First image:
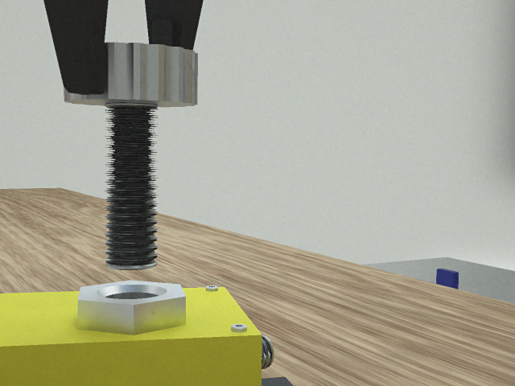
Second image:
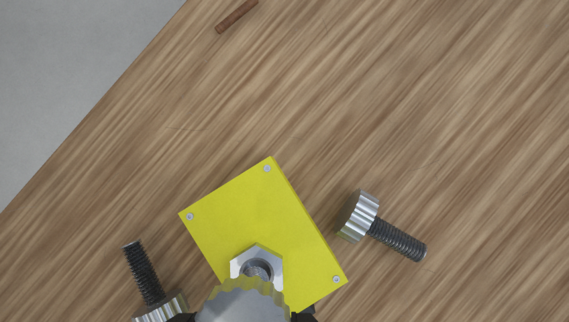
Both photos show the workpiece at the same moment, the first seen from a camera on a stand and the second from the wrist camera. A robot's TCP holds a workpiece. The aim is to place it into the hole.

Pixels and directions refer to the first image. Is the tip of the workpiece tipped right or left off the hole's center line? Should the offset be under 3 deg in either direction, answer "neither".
neither
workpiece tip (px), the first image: (131, 265)
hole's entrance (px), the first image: (131, 291)
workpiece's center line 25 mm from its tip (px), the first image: (131, 182)
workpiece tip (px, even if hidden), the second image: (255, 279)
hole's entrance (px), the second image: (256, 275)
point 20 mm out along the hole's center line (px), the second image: (253, 288)
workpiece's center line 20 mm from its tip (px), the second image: (251, 293)
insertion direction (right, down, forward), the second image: [0.00, 0.00, 1.00]
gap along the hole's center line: 8 mm
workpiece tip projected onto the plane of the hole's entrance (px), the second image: (256, 275)
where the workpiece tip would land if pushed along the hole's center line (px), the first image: (131, 291)
